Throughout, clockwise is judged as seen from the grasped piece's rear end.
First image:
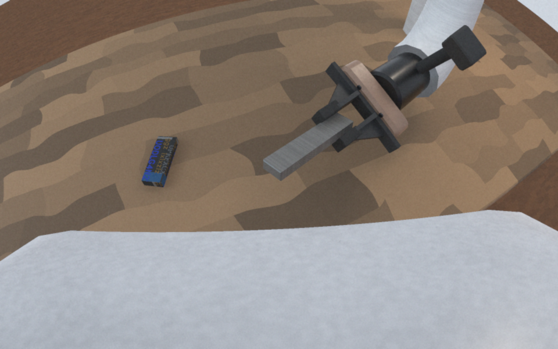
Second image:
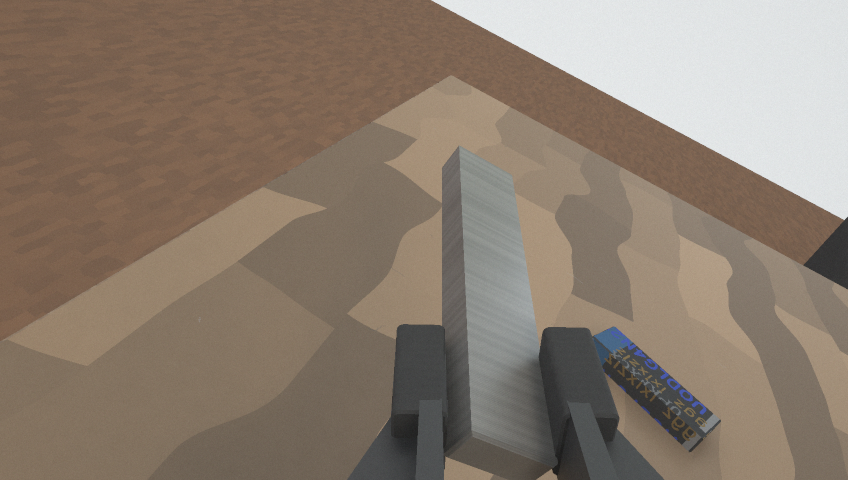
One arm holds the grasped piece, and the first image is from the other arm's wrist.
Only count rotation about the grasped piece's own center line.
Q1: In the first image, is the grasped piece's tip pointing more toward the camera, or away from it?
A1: toward

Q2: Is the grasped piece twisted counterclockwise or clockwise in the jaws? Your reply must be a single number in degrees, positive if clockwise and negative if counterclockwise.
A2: 30.9
